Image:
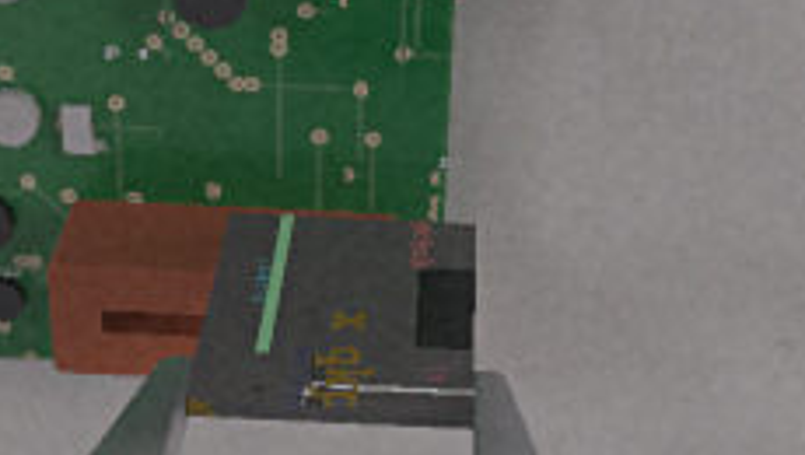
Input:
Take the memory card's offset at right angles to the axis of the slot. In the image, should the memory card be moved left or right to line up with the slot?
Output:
Left
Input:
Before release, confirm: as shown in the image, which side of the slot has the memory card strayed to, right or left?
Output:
Right
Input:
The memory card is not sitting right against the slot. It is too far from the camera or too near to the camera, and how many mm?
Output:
Too near to the camera, by 17.3 mm.
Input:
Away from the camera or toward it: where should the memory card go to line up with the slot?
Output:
Away from it
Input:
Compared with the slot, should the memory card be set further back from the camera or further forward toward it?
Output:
Further back
